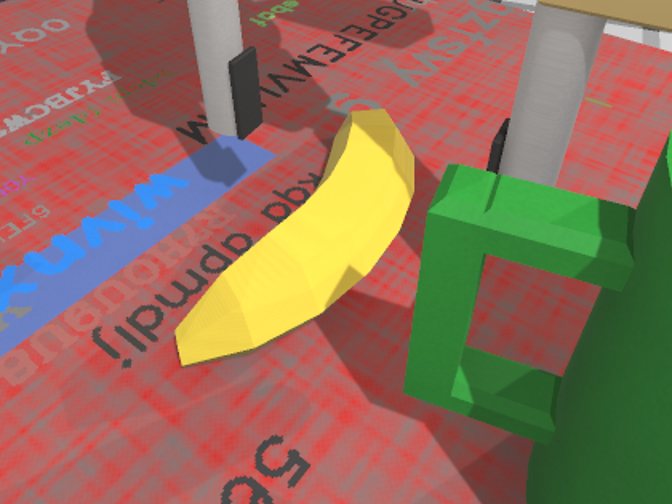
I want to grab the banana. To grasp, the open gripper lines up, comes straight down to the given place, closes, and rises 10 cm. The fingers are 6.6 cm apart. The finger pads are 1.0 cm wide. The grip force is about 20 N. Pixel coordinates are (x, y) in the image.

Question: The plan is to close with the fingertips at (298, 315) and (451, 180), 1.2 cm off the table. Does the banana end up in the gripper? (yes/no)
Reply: no
